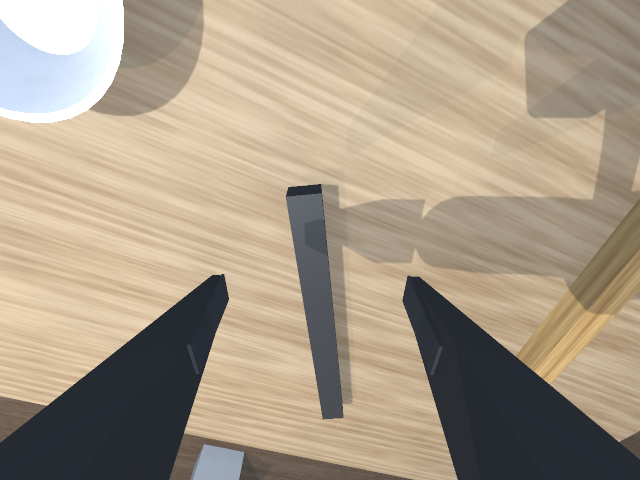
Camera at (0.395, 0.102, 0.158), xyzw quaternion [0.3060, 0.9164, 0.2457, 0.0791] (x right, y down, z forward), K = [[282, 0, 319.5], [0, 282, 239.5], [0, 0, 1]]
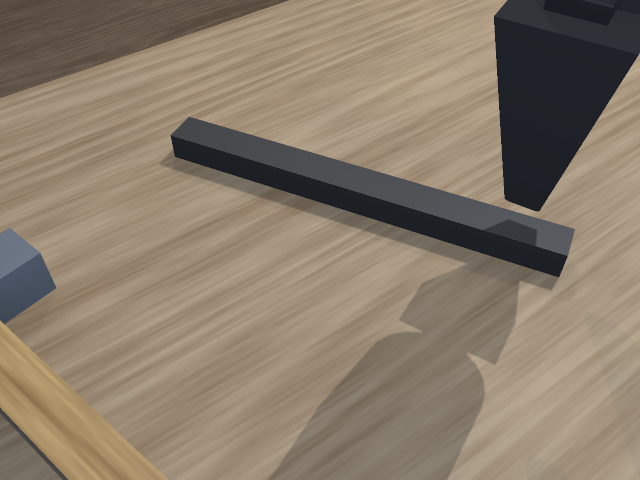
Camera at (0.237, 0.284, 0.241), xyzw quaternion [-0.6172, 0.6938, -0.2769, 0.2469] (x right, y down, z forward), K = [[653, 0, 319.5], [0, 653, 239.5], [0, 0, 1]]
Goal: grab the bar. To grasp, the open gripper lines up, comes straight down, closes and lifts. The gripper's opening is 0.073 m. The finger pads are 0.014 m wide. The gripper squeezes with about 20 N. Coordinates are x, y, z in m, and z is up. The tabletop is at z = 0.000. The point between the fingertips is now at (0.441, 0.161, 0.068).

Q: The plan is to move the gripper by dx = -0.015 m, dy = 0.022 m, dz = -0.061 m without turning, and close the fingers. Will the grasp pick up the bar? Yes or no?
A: No
